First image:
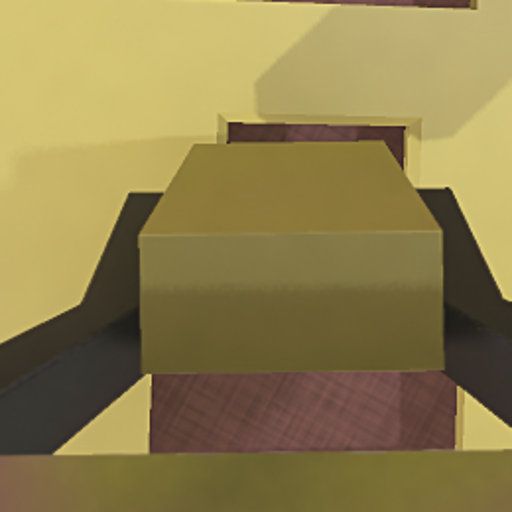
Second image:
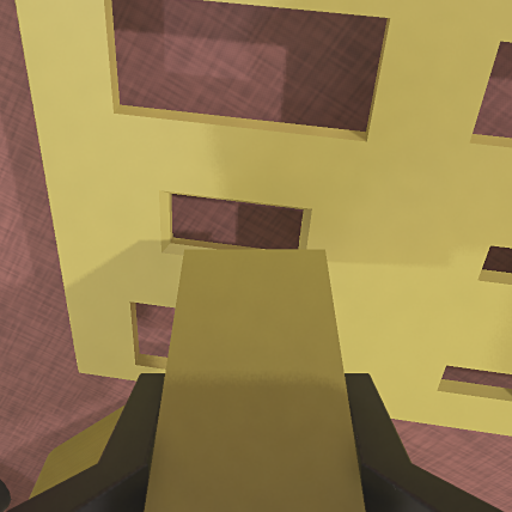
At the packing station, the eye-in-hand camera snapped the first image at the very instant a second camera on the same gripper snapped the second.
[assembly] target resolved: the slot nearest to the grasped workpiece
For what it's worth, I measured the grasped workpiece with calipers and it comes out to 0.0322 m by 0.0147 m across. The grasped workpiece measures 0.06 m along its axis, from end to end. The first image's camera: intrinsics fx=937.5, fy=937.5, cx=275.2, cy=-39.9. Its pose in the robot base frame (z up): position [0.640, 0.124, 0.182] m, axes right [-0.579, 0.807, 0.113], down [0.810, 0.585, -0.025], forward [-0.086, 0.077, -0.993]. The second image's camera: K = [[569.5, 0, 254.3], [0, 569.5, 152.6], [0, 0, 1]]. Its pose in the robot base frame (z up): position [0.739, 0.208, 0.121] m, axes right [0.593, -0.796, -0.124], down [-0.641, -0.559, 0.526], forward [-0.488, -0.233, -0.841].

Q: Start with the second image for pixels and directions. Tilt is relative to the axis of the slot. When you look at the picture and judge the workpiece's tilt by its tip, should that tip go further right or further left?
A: The tip should go further right.
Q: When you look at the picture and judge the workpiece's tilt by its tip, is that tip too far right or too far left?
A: The tip is too far left.
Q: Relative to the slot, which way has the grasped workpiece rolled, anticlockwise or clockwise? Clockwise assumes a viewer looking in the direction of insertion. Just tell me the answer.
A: Anticlockwise
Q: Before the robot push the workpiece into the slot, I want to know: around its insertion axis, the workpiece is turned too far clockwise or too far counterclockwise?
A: Too far counterclockwise
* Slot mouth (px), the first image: [319, 171]
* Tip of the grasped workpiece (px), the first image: [289, 185]
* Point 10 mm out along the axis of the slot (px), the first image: [328, 182]
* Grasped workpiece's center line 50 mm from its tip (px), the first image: [290, 274]
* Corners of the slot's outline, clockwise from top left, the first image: [228, 123], [411, 128], [408, 218], [224, 216]
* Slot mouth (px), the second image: [233, 231]
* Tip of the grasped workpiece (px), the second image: [254, 272]
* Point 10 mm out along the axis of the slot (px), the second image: [226, 258]
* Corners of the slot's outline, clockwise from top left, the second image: [166, 197], [303, 214], [296, 264], [168, 248]
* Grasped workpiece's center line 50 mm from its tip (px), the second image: [254, 493]
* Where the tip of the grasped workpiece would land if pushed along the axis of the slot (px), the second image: [261, 235]
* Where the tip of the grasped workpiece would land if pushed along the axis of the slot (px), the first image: [280, 170]
